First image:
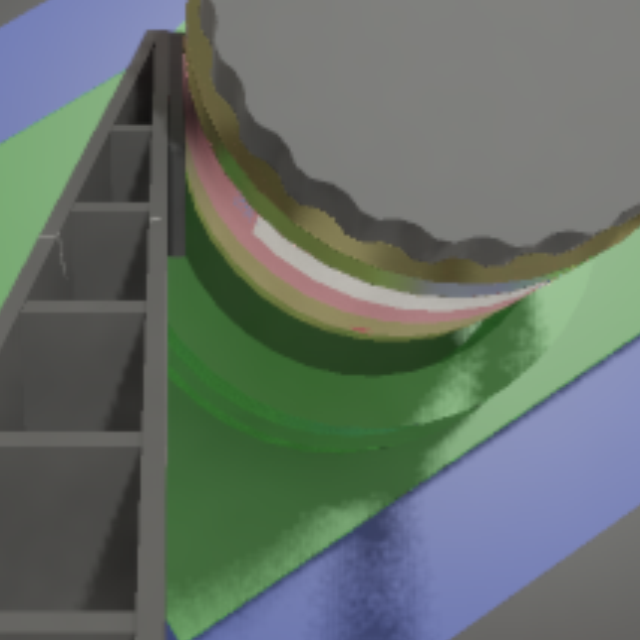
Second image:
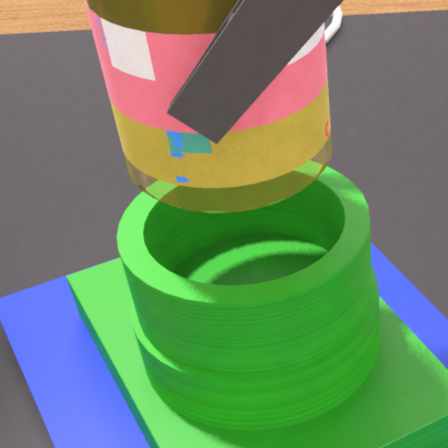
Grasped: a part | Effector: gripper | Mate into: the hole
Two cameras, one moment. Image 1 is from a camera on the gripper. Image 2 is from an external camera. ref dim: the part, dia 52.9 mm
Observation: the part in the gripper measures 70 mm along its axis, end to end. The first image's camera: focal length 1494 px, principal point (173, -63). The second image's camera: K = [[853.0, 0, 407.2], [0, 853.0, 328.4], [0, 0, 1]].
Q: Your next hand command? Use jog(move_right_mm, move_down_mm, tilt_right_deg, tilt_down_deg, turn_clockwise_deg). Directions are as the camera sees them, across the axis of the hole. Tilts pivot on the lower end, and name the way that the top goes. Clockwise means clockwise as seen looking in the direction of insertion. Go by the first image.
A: jog(0.0, 1.0, 0, 0, 0)
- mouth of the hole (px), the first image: (361, 176)
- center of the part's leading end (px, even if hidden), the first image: (379, 138)
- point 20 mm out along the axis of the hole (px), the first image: (380, 146)
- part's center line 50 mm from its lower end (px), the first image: (445, 28)
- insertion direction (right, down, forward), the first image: [-0.01, 0.35, 0.94]
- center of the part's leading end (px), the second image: (232, 158)
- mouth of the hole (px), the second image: (245, 220)
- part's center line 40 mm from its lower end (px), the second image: (208, 9)
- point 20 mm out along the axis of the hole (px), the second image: (236, 159)
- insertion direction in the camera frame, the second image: [-0.01, 0.73, 0.69]
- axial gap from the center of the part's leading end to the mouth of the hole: 20.2 mm
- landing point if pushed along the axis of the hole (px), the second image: (241, 220)
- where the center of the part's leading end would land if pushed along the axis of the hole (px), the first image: (360, 169)
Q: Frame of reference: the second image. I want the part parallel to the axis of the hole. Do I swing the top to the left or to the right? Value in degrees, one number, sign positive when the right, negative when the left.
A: 0.1
